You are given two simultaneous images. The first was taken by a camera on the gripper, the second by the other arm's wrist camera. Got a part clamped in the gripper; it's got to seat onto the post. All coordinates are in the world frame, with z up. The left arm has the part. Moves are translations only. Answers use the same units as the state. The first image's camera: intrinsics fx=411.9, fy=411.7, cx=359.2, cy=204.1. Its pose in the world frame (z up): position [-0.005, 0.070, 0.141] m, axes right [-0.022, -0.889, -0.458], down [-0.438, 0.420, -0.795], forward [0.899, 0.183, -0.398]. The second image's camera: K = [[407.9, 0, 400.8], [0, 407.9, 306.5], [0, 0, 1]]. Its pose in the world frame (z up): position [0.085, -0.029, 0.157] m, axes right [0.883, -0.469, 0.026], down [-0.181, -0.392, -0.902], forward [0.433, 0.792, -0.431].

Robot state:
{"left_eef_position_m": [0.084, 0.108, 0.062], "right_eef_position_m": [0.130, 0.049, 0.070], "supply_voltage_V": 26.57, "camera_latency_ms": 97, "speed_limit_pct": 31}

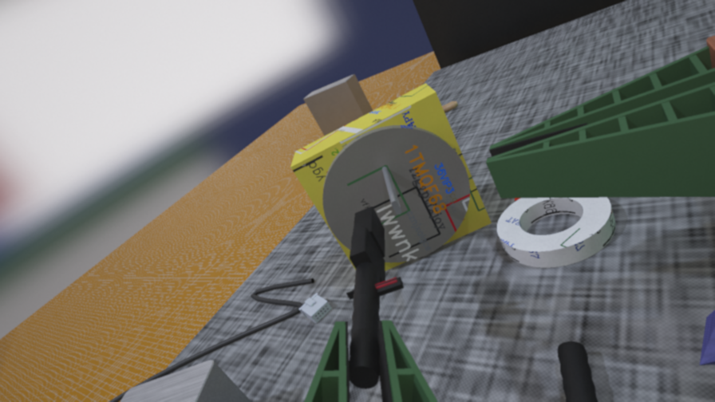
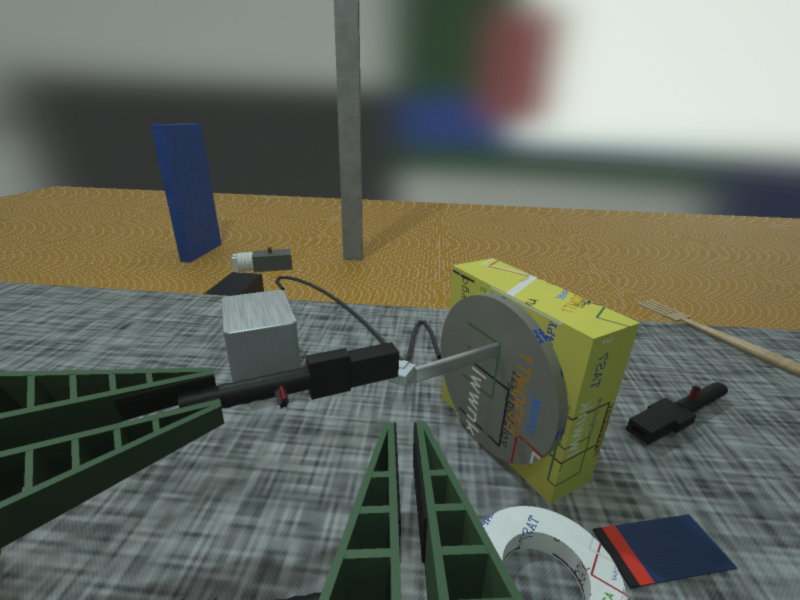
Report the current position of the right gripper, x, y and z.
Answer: [0.130, 0.049, 0.070]
